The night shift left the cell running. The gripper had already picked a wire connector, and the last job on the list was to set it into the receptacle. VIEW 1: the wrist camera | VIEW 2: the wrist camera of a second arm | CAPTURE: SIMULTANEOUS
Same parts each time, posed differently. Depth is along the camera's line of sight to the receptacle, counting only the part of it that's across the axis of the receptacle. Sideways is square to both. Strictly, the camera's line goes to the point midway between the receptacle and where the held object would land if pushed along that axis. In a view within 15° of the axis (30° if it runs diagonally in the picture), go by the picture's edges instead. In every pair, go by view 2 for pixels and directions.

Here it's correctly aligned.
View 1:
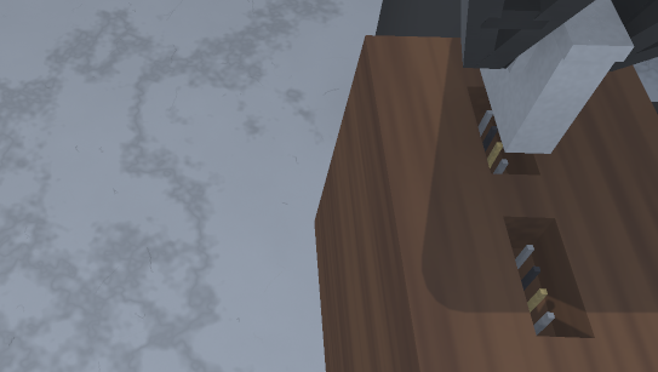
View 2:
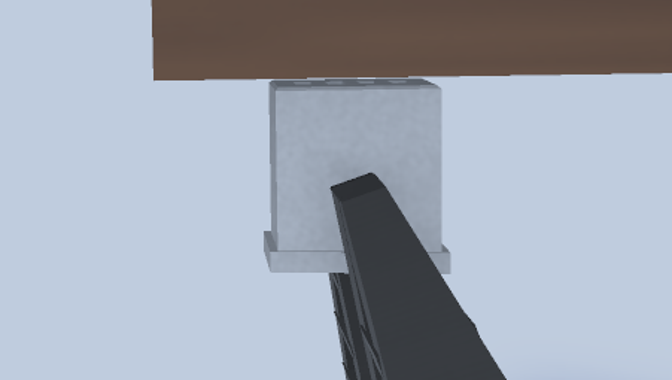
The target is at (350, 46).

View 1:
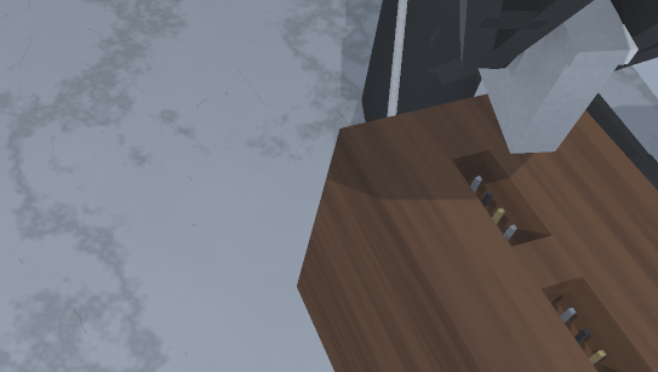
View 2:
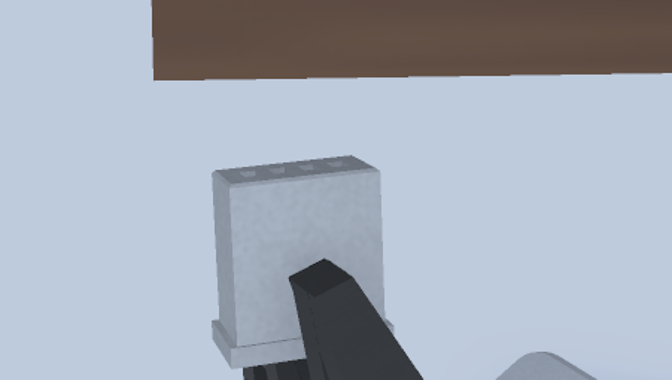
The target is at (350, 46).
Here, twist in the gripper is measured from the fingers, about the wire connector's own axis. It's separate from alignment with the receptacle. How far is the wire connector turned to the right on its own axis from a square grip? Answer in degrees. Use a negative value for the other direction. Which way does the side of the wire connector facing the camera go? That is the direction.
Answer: -4.6
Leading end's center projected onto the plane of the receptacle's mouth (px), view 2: (292, 48)

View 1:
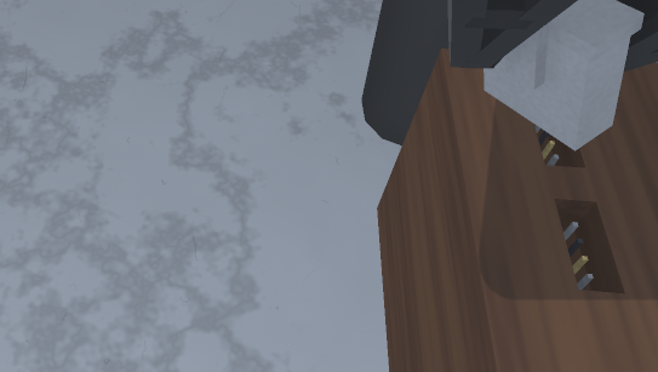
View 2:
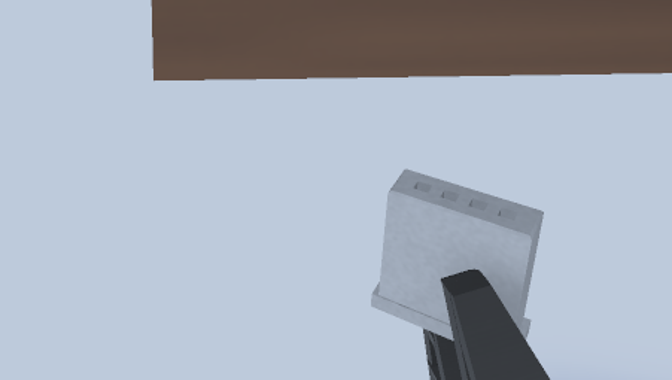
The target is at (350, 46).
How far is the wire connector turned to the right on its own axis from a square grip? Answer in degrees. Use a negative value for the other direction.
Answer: -30.3
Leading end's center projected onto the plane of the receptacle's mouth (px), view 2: (464, 33)

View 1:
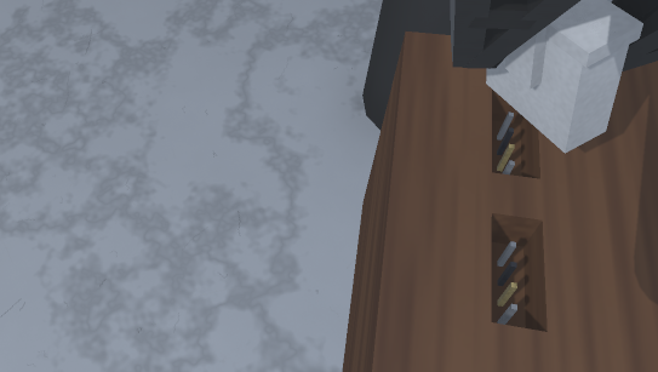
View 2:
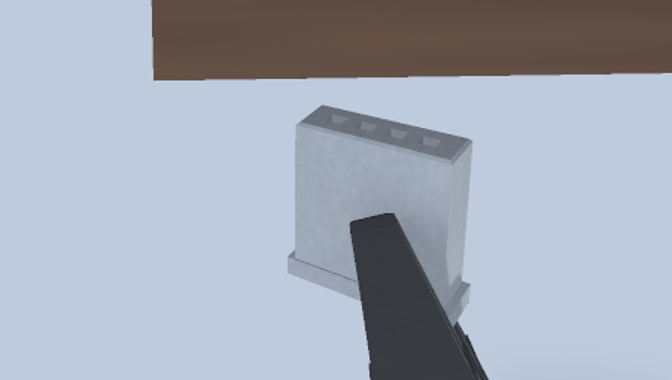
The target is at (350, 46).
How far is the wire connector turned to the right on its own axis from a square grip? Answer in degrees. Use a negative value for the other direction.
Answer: -24.6
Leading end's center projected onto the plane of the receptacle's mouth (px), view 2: (380, 47)

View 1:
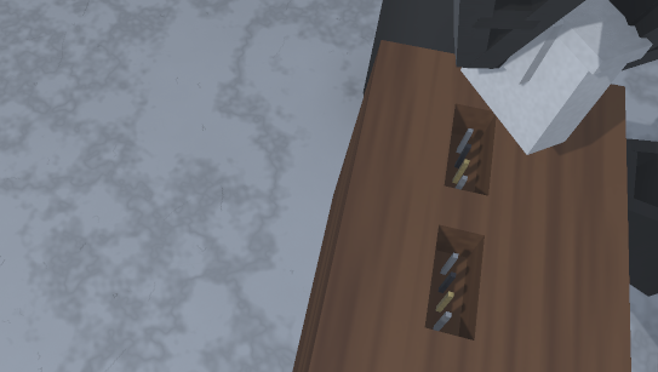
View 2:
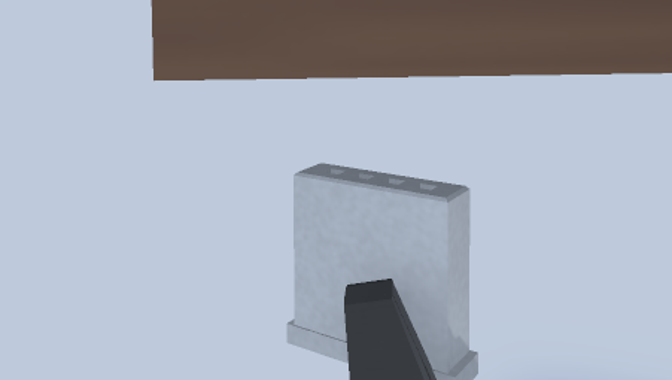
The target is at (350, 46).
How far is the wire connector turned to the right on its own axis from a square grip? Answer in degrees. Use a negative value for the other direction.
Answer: -23.2
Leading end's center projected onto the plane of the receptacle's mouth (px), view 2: (377, 47)

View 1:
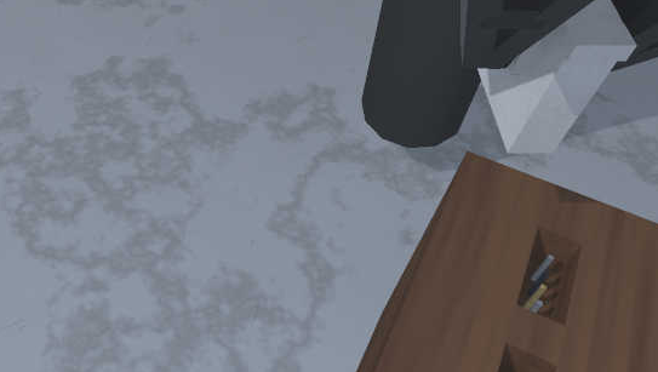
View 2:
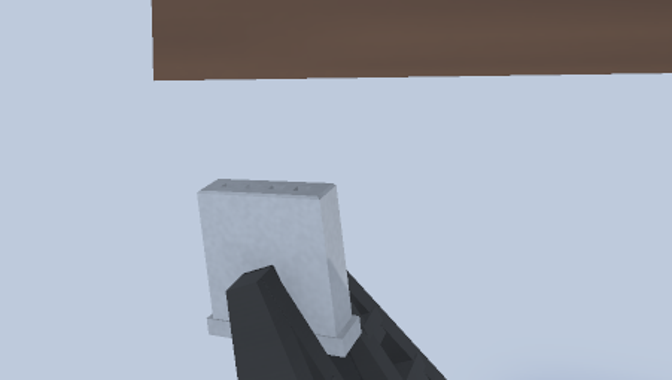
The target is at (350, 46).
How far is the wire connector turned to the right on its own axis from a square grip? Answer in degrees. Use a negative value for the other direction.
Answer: -2.3
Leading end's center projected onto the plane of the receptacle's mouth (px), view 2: (262, 36)
